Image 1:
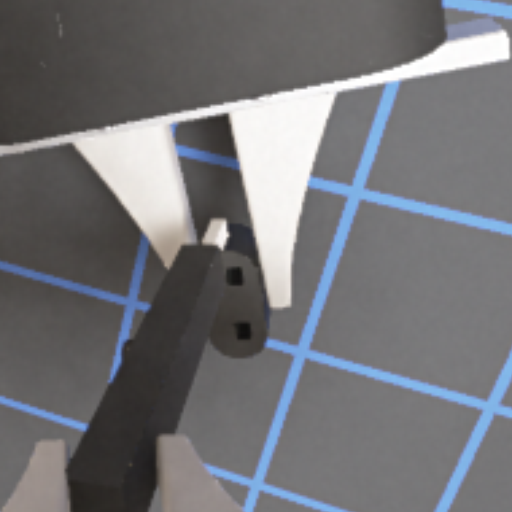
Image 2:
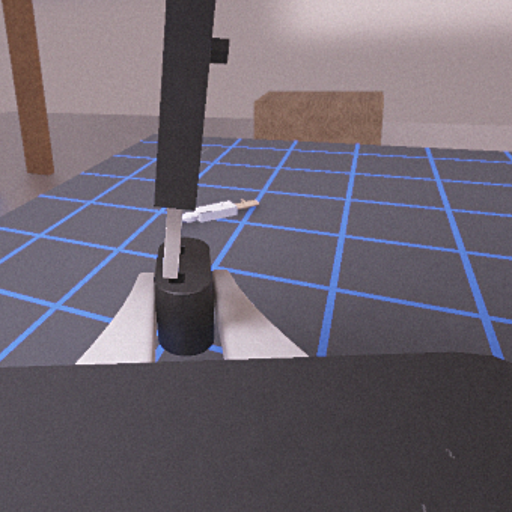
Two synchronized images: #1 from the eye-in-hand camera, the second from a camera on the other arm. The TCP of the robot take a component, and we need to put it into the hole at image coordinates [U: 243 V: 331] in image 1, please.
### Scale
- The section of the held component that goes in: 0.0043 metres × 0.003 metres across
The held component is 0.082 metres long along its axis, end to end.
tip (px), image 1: [219, 227]
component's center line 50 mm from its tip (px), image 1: [158, 371]
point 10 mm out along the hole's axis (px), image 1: [239, 352]
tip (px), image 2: [170, 274]
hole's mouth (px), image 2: [178, 249]
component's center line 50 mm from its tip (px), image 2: [189, 24]
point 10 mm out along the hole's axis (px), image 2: [176, 217]
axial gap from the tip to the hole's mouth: 11 mm
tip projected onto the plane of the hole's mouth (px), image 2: [173, 322]
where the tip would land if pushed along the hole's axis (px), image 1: [224, 208]
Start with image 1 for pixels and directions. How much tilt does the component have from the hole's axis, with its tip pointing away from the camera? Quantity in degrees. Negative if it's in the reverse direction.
-9
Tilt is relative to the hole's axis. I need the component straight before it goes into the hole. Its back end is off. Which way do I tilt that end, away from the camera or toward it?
Toward the camera.
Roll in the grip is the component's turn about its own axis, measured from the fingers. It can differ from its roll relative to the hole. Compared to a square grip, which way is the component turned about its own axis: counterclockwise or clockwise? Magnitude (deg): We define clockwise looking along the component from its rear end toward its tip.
Can't tell exactly from this view: probably between 0 deg and 42 deg counterclockwise. A closer look or another angle would help.
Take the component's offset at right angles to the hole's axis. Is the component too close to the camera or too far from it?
Too close
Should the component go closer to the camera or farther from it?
Farther
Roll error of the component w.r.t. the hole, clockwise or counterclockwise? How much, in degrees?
Hard to tell from this view: probably between 16 deg clockwise and 26 deg counterclockwise. I'd look again from closer, or from another side.
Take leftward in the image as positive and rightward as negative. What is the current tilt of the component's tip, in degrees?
-5°
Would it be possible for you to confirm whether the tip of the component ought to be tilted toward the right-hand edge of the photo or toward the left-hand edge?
It ought to be tilted toward the left-hand edge.
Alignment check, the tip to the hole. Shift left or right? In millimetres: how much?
right, 10 mm
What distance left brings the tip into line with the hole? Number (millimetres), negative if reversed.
-10
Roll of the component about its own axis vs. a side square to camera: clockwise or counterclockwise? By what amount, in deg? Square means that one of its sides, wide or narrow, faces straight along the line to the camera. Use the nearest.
Can't tell exactly from this view: probably between 15 deg counterclockwise and 57 deg counterclockwise. A closer look or another angle would help.
